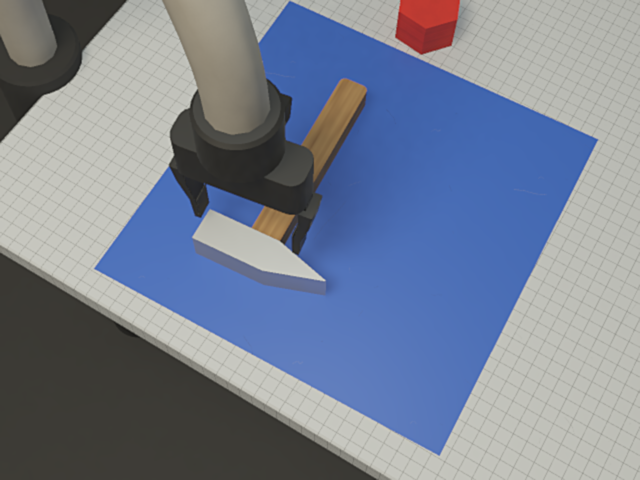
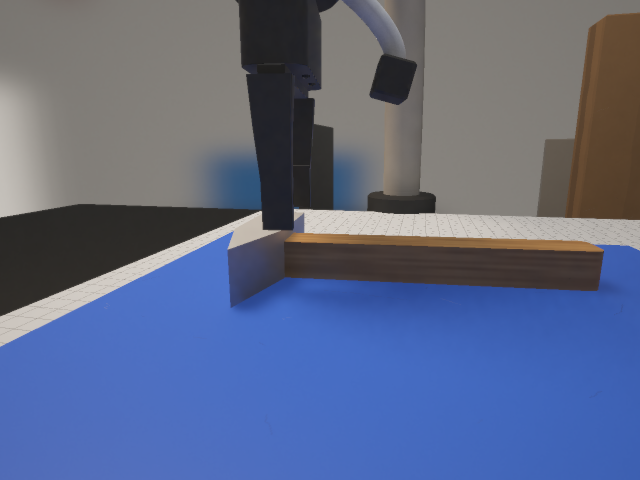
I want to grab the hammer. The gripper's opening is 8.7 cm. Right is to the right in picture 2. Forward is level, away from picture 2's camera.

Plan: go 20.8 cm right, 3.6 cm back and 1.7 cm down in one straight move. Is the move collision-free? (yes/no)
yes
